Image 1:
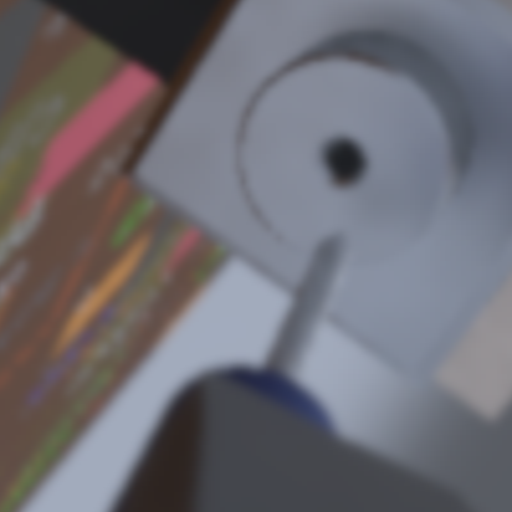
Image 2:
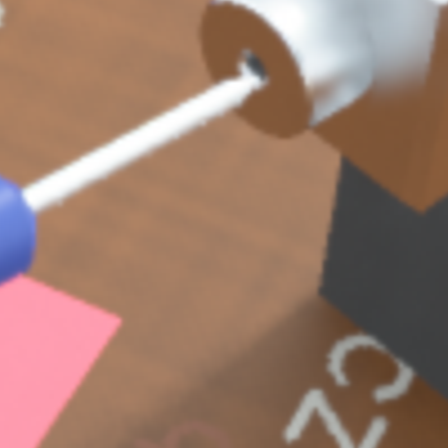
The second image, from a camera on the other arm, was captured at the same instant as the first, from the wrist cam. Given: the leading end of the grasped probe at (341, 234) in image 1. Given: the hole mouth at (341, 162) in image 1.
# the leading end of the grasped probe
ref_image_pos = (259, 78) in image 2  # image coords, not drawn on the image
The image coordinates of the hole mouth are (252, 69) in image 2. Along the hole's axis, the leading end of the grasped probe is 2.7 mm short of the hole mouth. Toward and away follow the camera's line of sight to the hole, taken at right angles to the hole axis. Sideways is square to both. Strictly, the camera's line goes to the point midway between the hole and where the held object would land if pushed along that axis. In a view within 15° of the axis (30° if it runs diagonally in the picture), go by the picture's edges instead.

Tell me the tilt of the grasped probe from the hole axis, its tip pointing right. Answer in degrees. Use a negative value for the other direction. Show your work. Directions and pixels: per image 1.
Tip at (341, 234)
20 mm back along its center line: (288, 358)
If it were straight, that would be at (257, 333)
The difference has a component of 30.5 px right
At about 17.15 px/mm, that's 30.5 / 17.15 = 1.8 mm
Its tail end leans asin(1.8 / 20) = 5° that way, so its tip points left
=> -5
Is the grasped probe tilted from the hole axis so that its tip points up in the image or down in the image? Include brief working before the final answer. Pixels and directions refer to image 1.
Tip at (341, 234)
20 mm back along its center line: (288, 358)
If it were straight, that would be at (257, 333)
The difference has a component of 21.6 px down in the image
At about 16.56 px/mm, that's 21.6 / 16.56 = 1.3 mm
Its tail end leans asin(1.3 / 20) = 4° that way, so its tip points up in the image
=> up
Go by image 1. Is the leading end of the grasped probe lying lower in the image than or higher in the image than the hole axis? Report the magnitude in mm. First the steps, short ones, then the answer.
Tip at (341, 234), hole at (341, 162)
Gap along the axis ≈ 2.7 mm
Pushed straight in, it lands at (351, 222)
Its miss has a component of 59.7 px down in the image
Scale that way ≈ 14.23 px/mm
Offset = 59.7 / 14.23 = 4.2 mm
=> 4.2 mm lower
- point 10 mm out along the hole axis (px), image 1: (303, 201)
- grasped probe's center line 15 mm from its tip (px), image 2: (139, 143)
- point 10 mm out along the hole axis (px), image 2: (174, 118)
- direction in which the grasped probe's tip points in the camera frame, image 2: [0.71, -0.35, 0.61]
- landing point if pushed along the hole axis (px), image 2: (280, 65)
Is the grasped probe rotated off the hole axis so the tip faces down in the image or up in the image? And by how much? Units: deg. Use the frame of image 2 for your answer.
3 degrees down
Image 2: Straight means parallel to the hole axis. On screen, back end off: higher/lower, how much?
Higher, 3°
